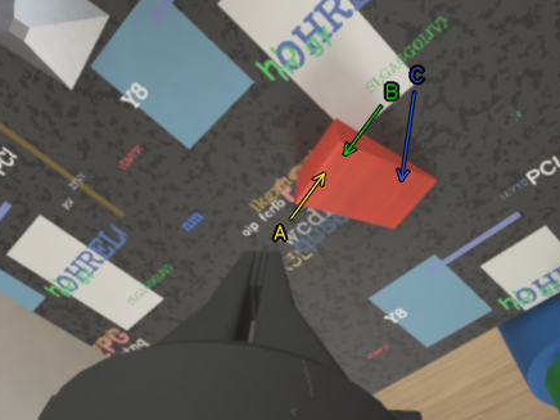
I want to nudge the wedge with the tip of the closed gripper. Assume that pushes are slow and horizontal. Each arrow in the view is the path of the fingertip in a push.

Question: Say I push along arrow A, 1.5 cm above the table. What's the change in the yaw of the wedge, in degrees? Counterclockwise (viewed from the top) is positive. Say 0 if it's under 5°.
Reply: -28
